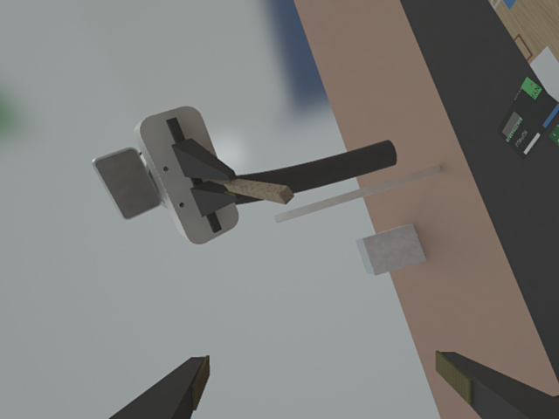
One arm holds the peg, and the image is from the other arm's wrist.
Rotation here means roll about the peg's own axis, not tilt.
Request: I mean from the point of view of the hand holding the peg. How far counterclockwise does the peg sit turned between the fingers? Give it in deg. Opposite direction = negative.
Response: -18

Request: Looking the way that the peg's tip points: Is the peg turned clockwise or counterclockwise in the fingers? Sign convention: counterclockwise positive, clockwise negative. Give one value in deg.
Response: -18
